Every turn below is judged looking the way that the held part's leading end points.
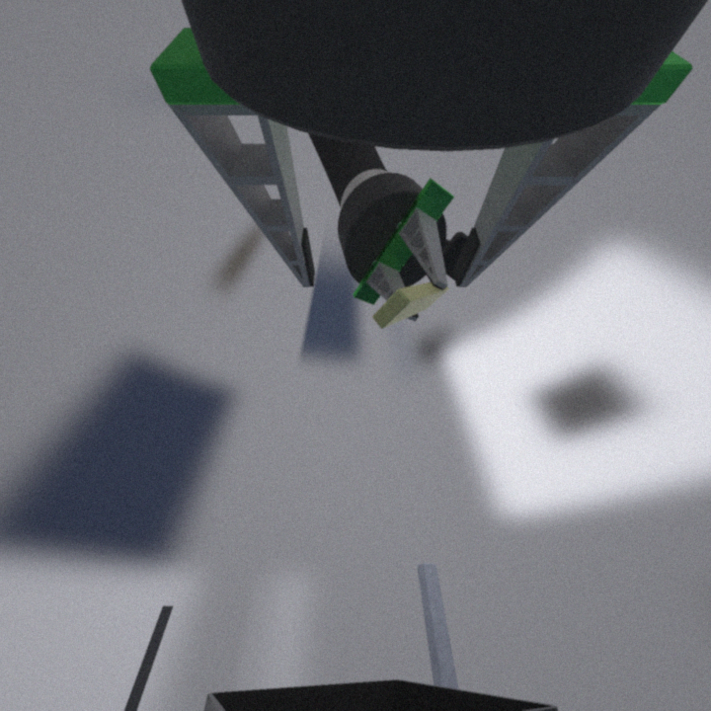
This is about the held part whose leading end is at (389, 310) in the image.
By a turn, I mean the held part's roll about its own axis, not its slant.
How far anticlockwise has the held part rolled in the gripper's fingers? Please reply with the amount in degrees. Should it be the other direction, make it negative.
5.8
